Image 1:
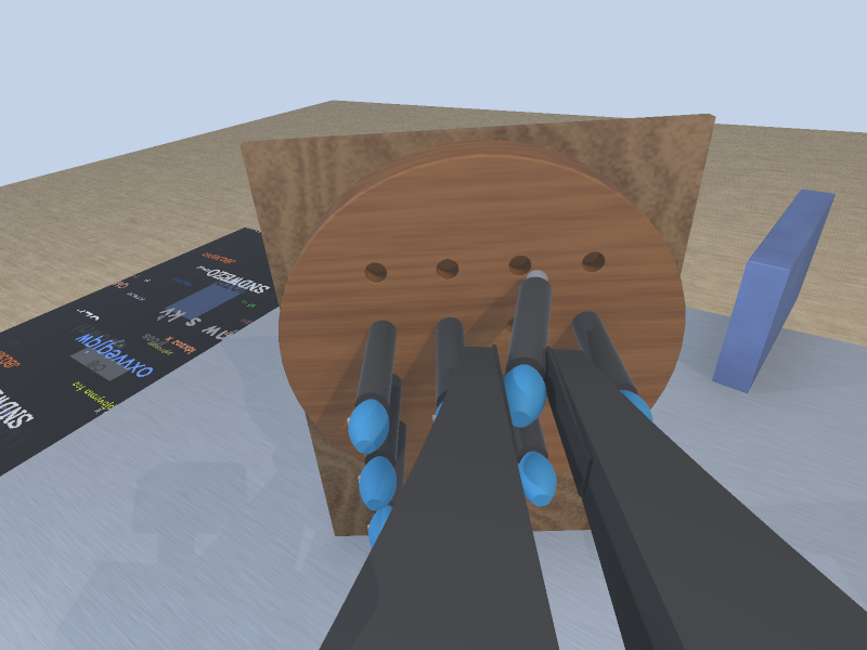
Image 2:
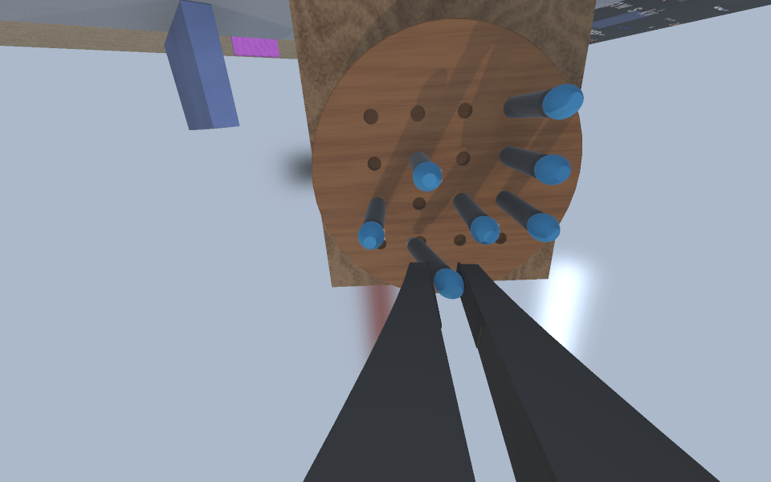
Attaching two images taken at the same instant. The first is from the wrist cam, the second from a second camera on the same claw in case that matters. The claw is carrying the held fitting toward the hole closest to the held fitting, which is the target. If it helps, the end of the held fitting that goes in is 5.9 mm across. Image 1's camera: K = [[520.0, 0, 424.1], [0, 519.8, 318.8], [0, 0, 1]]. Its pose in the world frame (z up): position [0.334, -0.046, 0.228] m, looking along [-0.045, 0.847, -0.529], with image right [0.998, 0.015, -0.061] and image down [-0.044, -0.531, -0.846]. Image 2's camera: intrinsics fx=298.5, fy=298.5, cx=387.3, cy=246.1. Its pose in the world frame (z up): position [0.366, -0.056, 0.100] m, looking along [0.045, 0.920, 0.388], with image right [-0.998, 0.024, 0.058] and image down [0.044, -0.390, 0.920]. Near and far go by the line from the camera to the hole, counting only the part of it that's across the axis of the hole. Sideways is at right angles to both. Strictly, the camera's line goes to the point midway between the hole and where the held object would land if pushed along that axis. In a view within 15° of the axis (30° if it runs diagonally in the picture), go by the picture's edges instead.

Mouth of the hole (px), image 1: (520, 266)
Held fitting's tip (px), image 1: (537, 278)
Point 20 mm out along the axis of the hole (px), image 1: (531, 300)
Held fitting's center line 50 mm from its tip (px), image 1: (521, 400)
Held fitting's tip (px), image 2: (412, 242)
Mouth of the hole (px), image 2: (420, 241)
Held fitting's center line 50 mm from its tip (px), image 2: (450, 285)
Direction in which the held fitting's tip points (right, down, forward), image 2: [-0.20, -0.32, 0.93]
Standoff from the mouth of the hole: 4.5 mm
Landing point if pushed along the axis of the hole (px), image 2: (411, 239)
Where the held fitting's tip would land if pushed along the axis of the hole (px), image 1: (534, 271)
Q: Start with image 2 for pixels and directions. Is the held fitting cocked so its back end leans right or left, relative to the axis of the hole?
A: Right
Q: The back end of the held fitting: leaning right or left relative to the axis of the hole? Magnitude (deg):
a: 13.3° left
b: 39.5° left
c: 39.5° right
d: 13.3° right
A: d
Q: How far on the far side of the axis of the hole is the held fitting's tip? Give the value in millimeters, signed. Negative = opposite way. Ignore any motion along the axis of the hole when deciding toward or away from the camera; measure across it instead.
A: -2.4
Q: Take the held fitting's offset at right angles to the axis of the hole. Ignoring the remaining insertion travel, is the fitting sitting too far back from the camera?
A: No.
